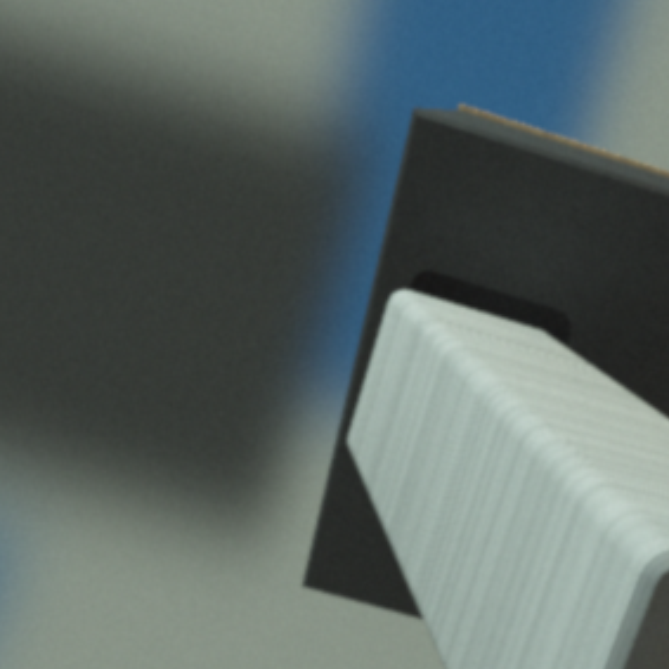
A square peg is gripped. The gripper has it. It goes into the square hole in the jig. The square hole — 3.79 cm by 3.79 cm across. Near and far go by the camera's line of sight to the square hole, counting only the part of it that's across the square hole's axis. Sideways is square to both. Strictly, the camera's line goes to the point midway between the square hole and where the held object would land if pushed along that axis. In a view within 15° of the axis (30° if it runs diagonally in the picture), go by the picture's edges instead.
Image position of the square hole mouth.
[474, 368]
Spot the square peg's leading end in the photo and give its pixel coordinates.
[449, 390]
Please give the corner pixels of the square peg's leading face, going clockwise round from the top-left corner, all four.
[396, 292], [544, 337], [496, 478], [350, 445]
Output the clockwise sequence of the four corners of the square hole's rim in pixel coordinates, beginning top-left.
[415, 265], [575, 314], [530, 463], [377, 419]
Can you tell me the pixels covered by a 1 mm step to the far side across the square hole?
4.1
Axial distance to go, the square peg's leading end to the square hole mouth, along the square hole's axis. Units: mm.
23 mm
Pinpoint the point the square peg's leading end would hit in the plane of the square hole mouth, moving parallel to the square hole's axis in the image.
[463, 364]
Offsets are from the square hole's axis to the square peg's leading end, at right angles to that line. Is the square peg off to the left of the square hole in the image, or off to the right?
It's off to the left.
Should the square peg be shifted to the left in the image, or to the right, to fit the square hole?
It should be shifted to the right.
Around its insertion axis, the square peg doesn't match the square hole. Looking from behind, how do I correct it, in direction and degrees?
Counter-clockwise by 3°
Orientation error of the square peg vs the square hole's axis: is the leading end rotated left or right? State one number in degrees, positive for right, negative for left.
-19
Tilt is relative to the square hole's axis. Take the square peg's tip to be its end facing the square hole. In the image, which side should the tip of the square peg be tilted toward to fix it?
Right
